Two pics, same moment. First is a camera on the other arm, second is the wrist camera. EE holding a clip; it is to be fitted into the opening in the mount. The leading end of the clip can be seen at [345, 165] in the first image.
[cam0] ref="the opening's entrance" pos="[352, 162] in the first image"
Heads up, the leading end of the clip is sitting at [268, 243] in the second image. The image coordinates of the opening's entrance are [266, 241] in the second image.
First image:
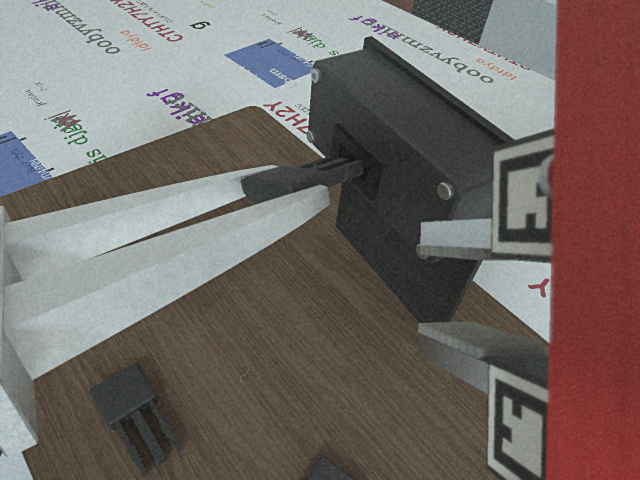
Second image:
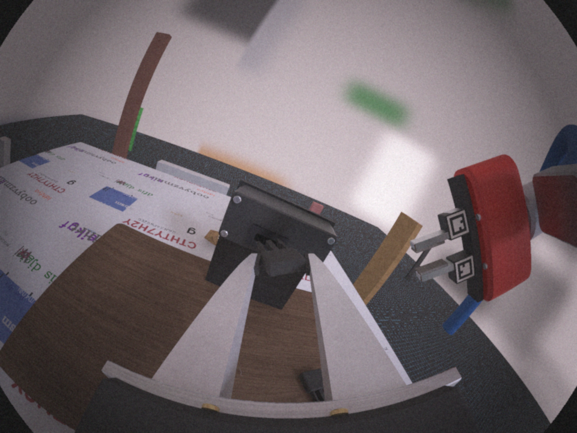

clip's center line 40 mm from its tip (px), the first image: [280, 187]
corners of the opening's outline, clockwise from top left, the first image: [339, 142], [368, 170], [365, 183], [338, 155]
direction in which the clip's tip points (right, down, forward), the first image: [0.63, -0.31, 0.71]
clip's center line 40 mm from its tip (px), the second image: [284, 262]
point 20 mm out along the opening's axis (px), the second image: [264, 253]
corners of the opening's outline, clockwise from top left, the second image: [256, 232], [280, 243], [276, 249], [253, 239]
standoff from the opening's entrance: 4.7 mm
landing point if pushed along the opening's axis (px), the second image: [268, 240]
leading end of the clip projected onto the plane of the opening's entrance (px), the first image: [354, 162]
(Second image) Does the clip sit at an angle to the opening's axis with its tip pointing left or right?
left
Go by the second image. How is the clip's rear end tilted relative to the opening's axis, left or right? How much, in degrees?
right, 17°
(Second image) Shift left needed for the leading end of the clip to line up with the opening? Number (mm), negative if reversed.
1.6
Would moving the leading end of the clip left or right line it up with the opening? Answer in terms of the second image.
left
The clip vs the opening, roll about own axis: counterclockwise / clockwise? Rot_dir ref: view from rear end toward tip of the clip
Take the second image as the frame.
counterclockwise
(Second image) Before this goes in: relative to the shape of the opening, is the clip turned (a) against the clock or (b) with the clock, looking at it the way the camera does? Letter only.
a
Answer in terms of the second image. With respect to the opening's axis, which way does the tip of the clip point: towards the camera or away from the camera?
away
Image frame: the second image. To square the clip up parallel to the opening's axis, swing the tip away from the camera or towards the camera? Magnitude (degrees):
towards, 13°
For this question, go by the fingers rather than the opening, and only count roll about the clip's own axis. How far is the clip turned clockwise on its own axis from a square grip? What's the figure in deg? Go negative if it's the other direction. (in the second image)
-1
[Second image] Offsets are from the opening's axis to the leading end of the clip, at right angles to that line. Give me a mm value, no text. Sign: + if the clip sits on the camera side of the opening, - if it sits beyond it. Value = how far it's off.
1.0
